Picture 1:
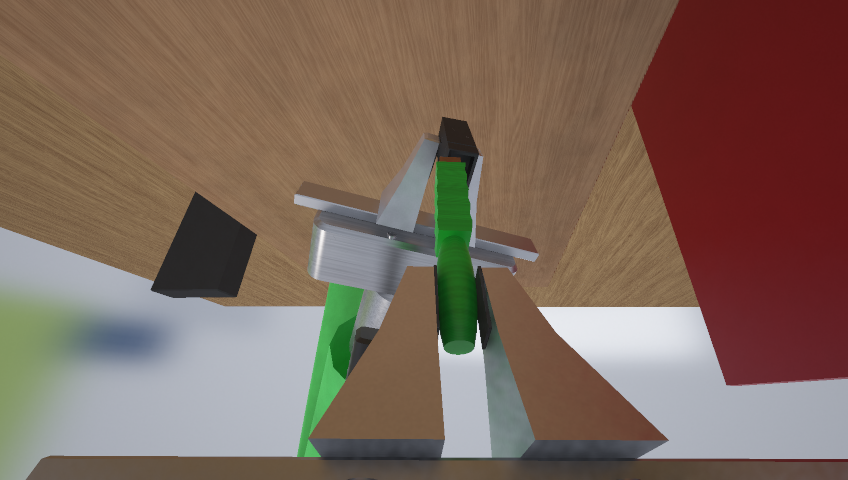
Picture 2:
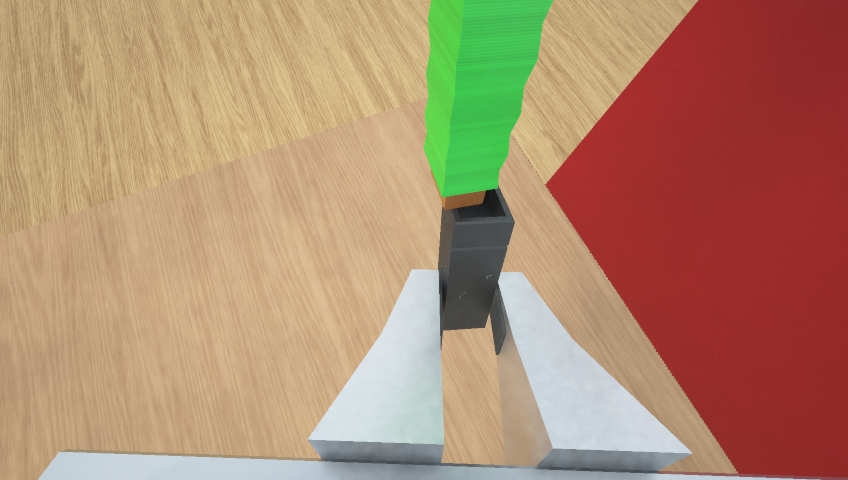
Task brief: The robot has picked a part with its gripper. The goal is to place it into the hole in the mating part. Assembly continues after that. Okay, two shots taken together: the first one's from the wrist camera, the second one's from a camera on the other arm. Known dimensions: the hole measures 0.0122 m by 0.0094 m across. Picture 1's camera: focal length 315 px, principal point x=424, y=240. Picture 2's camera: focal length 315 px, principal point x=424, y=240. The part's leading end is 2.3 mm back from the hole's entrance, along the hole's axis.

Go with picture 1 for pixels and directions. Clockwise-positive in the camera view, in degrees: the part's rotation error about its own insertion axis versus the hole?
-9.0°
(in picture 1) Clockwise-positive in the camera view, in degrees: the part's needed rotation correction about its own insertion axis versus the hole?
9.0°
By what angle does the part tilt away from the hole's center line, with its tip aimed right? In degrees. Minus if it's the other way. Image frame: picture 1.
4.4
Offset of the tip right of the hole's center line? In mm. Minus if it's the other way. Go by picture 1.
-4.0
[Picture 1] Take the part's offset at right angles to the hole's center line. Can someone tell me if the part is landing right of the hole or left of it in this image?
It's landing left of it.
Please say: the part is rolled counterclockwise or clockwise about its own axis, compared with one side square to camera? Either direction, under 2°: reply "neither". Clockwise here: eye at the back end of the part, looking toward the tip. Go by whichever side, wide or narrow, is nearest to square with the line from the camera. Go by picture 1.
clockwise
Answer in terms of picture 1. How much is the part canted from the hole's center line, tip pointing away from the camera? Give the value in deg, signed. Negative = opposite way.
-9.5
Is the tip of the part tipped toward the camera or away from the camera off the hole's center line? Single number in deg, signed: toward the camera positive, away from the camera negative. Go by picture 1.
9.5
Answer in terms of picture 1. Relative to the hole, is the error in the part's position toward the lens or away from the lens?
Toward the lens
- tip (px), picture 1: x=448, y=168
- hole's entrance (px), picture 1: x=459, y=169
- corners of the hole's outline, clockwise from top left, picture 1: x=451, y=152, x=474, y=156, x=466, y=184, x=444, y=180
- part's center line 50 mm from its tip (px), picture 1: x=454, y=272
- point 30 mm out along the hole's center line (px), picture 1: x=469, y=209
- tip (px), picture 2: x=455, y=188
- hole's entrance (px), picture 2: x=477, y=198
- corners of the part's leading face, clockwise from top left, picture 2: x=431, y=174, x=465, y=169, x=480, y=203, x=444, y=210
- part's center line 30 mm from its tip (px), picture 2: x=481, y=24
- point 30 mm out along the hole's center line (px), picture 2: x=504, y=32
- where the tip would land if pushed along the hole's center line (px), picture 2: x=454, y=197
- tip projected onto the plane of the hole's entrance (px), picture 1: x=448, y=165
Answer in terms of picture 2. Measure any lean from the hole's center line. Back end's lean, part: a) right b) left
a
